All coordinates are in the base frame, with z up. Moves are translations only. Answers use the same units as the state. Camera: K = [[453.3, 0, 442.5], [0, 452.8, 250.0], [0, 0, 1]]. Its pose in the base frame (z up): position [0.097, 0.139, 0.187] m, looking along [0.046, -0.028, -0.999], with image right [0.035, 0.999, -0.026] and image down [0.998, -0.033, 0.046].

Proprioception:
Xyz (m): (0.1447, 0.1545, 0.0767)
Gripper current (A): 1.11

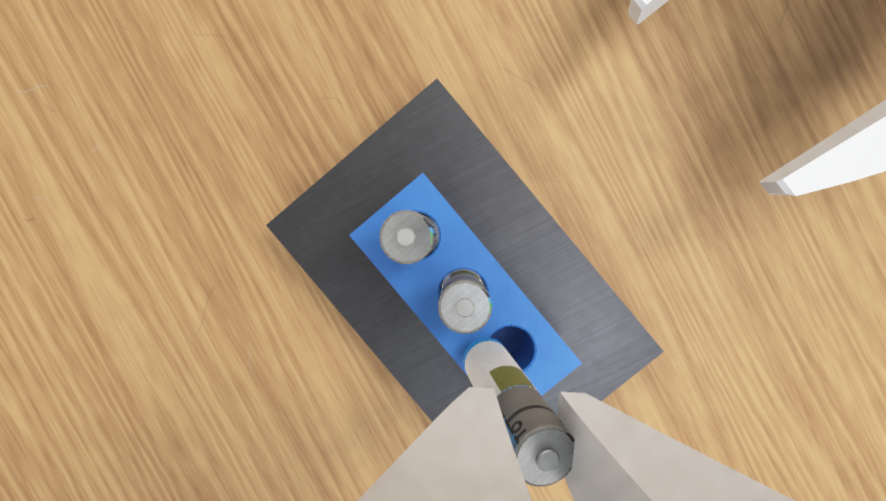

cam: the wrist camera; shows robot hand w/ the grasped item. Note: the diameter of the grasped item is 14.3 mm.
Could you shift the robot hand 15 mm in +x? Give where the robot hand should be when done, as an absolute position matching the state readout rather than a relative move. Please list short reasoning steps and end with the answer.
Now at (0.1447, 0.1545, 0.0767)
Move by (0.0150, 0.0000, 0.0000)
x: 0.1447 + 0.0150 = 0.1597
y: 0.1545 + 0.0000 = 0.1545
z: 0.0767 + 0.0000 = 0.0767
Answer: (0.1597, 0.1545, 0.0767)

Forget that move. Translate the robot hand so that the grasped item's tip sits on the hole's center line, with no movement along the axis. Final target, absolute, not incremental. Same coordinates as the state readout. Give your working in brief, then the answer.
Now at (0.1447, 0.1545, 0.0767)
Move by (-0.0016, 0.0088, 0.0000)
x: 0.1447 - 0.0016 = 0.1431
y: 0.1545 + 0.0088 = 0.1633
z: 0.0767 + 0.0000 = 0.0767
Answer: (0.1431, 0.1633, 0.0767)
